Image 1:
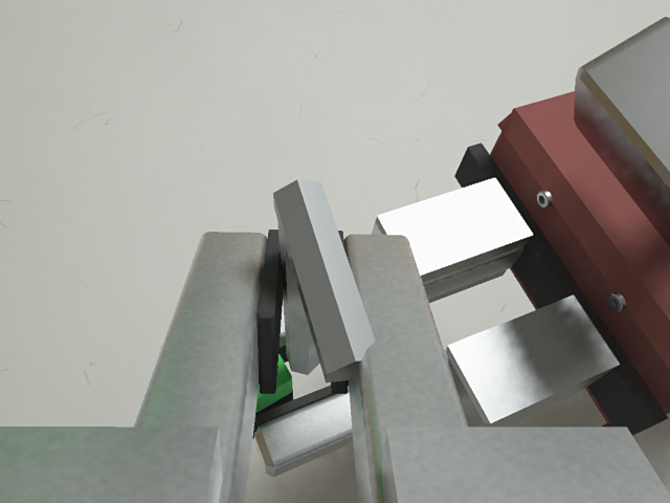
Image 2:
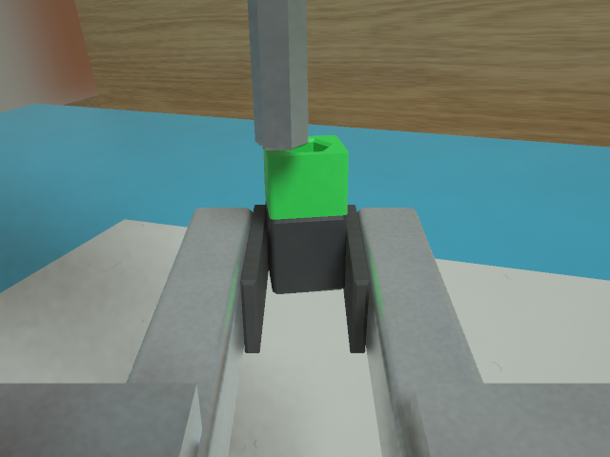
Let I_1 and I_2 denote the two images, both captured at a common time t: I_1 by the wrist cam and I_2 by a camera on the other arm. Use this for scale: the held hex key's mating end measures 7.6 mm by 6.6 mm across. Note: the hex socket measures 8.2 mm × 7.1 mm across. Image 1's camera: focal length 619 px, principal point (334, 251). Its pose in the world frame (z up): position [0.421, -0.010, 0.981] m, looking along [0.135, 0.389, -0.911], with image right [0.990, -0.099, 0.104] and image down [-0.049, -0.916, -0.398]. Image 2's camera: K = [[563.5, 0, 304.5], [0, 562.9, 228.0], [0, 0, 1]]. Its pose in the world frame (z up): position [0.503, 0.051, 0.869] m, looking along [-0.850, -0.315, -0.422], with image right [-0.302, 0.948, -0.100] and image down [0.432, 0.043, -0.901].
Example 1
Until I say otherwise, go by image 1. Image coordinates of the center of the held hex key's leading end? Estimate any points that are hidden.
(303, 359)
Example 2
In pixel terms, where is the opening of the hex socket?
(257, 367)
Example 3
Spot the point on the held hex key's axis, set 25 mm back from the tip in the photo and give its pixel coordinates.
(303, 318)
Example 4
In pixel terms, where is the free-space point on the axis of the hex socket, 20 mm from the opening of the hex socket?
(251, 336)
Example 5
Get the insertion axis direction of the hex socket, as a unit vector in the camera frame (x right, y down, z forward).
[-0.04, 0.46, 0.88]
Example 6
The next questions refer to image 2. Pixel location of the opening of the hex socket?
(303, 145)
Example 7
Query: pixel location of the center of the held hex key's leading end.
(281, 144)
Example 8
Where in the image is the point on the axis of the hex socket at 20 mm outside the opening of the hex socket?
(302, 10)
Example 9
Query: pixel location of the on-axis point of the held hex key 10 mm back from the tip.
(279, 72)
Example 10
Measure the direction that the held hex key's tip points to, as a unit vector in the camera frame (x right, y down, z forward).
[0.02, 0.92, 0.40]
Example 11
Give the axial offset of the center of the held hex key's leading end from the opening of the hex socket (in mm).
2.7
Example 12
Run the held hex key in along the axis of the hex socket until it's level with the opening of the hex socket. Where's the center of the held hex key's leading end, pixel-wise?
(282, 163)
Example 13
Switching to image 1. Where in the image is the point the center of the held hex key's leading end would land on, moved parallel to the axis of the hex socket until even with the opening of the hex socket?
(303, 363)
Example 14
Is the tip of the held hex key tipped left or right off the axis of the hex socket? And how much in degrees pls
0 degrees
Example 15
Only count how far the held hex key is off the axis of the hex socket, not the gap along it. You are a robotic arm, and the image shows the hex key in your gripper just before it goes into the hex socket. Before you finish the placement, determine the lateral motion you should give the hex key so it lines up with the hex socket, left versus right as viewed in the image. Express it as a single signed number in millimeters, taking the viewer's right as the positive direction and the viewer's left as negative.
-10.1 mm
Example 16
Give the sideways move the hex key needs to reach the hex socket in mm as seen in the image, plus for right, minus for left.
-10.1 mm
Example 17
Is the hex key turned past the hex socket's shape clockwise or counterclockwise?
clockwise
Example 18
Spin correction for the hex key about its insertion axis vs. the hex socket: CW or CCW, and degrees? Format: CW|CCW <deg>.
CCW 15
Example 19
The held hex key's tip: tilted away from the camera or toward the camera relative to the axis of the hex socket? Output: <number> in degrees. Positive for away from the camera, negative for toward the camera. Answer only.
0
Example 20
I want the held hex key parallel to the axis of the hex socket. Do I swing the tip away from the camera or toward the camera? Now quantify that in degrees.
0 degrees
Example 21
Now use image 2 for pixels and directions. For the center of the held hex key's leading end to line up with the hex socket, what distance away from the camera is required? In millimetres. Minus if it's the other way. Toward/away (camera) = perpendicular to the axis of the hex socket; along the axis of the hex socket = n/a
9.6
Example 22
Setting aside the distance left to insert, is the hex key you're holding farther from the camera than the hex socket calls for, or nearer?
Nearer
